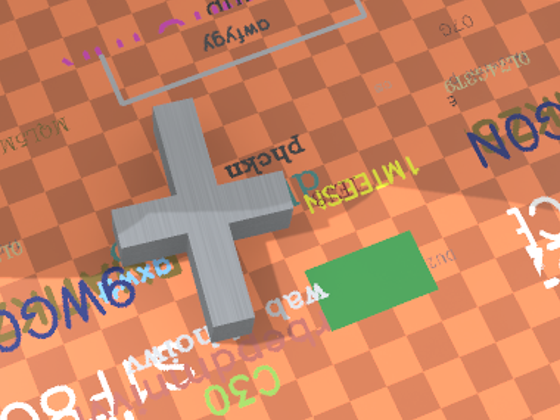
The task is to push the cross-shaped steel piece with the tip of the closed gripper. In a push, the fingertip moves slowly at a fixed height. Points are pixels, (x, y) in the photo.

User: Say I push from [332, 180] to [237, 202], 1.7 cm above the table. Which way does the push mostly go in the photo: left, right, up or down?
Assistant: left

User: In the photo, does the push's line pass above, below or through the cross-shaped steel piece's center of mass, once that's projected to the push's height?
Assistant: Through it

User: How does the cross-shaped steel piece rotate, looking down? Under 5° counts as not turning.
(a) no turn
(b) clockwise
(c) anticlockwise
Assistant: a
